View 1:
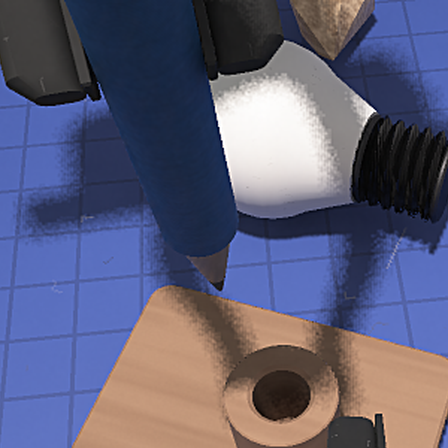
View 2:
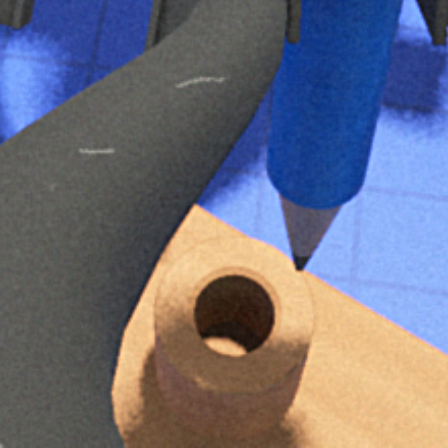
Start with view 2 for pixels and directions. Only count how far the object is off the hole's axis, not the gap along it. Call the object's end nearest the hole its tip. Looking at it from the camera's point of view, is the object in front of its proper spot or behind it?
front
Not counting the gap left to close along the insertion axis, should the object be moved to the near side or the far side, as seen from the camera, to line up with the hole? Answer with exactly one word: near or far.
far
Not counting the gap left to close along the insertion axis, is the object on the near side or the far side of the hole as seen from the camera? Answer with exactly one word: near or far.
near
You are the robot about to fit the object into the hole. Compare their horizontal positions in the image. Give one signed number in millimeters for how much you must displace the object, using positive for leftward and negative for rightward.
+8 mm
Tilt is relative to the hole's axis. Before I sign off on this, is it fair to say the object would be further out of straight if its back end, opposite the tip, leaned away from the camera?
Yes
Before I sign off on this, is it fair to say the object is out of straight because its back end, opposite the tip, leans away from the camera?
Yes
